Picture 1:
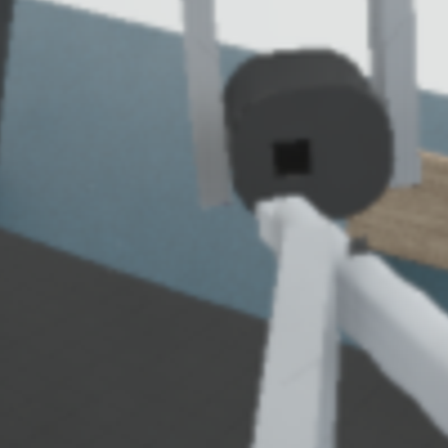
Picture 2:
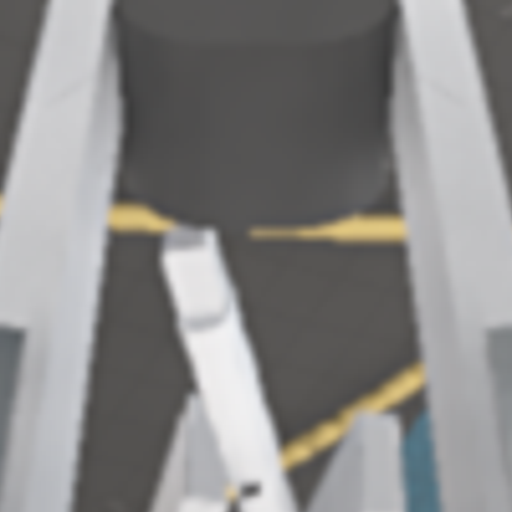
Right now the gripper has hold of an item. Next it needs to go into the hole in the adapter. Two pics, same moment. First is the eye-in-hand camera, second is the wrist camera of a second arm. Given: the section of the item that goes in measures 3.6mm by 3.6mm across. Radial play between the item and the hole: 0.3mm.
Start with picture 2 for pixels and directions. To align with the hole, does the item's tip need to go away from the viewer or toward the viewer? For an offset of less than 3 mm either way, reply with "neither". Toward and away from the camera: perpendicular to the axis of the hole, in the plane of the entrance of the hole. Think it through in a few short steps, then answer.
Picture 2: tip at [186, 237], hole at [223, 158]
Picture 1: tip at [274, 216], hole at [292, 158]
Let g be the gap along the axis, d the offset away from picture 2's camera, and s the offset to the right in picture 2
s ≈ -3.0 mm
In picture 2 it looks 6.3 mm out along the axis: 0.76 g - 0.64 d - 0.01 s = 6.3
In picture 1 it looks 5.2 mm out along the axis: 0.37 g + 0.9 d + 0.24 s = 5.2
Solving: g = 10.2 mm, d = 2.4 mm
Answer: neither
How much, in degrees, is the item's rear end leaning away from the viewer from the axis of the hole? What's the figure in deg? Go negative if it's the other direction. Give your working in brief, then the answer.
Tip at [186, 237]
30 mm back along its center line: [260, 485]
If it were straight, that would be at [196, 459]
The difference has a component of 32.6 px toward the viewer
At about 8.36 px/mm, that's 32.6 / 8.36 = 3.9 mm
Its rear end leans asin(3.9 / 30) = 7° that way, so its tip points away from the viewer
Answer: -7
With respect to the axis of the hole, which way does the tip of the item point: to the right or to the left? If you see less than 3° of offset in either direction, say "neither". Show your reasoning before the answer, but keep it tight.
Tip at [186, 237]
30 mm back along its center line: [260, 485]
If it were straight, that would be at [196, 459]
The difference has a component of 62.5 px to the right
At about 11.06 px/mm, that's 62.5 / 11.06 = 5.7 mm
Its rear end leans asin(5.7 / 30) = 11° that way, so its tip points to the left
Answer: left
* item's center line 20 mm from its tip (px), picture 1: [338, 275]
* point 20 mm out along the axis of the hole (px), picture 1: [315, 232]
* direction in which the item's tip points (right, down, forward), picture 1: [-0.38, -0.08, 0.92]
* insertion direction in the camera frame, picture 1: [-0.20, -0.22, 0.96]
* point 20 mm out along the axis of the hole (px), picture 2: [227, 339]
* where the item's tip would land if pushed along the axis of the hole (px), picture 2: [181, 138]
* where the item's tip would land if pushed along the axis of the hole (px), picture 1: [266, 180]
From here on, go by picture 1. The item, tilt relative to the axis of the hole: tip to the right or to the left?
left
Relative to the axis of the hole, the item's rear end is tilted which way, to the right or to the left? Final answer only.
right
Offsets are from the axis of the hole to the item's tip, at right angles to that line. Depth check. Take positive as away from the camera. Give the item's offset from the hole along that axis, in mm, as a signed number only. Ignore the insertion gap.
+1.7
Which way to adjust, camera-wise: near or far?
Near.
